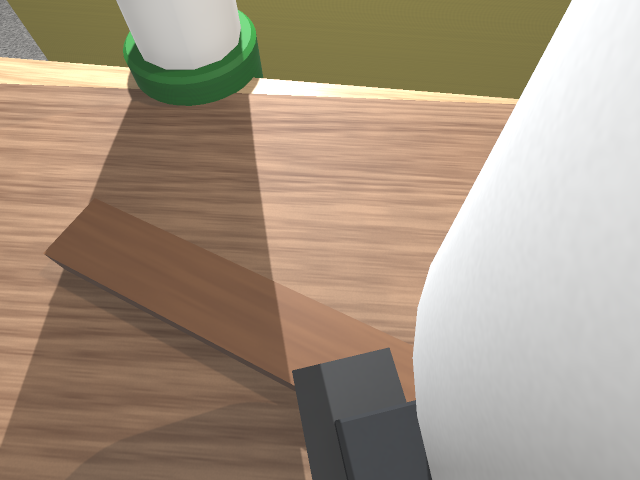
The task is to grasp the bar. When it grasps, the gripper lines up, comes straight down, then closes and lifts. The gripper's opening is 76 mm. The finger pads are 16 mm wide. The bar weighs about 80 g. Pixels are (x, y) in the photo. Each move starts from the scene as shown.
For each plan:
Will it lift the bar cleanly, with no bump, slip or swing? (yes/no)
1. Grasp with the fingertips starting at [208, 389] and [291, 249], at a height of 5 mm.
yes
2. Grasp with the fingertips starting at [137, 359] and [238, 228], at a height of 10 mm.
yes
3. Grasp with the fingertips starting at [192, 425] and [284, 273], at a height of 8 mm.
yes
